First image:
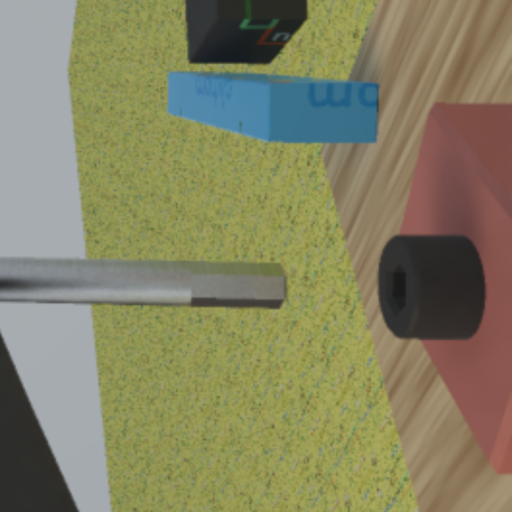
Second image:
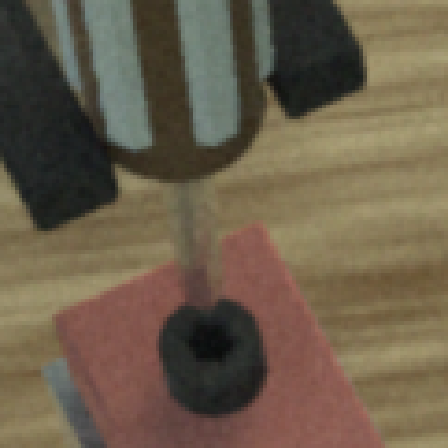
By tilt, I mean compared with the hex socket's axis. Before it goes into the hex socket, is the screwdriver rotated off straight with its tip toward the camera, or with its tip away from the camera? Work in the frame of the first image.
It's rotated with its tip toward the camera.
